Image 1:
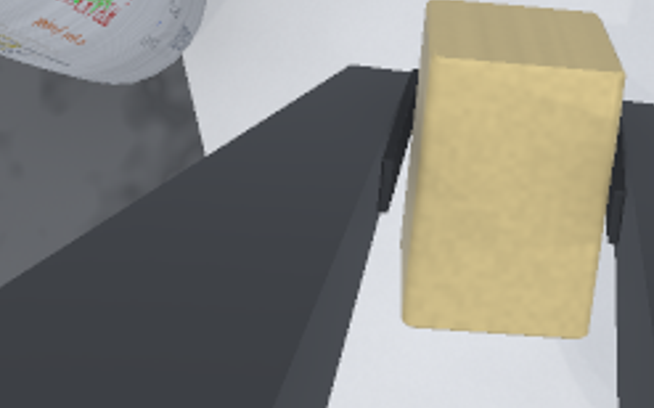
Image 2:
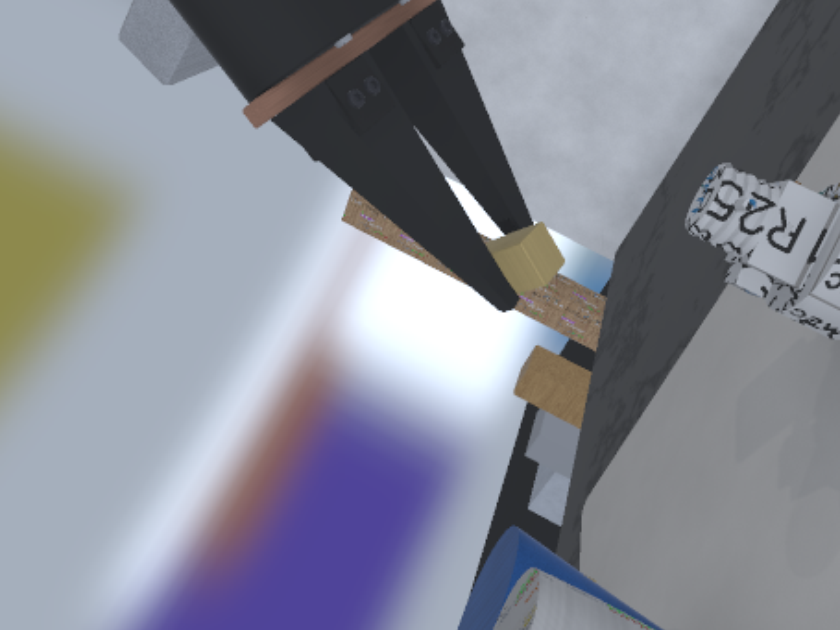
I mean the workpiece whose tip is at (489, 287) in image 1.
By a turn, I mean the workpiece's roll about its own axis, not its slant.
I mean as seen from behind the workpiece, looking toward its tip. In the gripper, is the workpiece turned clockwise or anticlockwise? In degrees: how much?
7.5° anticlockwise

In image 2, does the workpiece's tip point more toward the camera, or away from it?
toward
